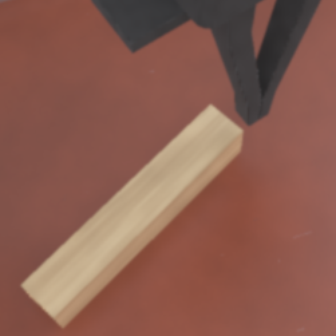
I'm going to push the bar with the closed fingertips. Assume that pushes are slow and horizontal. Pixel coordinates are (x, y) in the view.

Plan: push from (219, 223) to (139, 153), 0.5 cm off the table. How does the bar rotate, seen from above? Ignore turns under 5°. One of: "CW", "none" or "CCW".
CCW
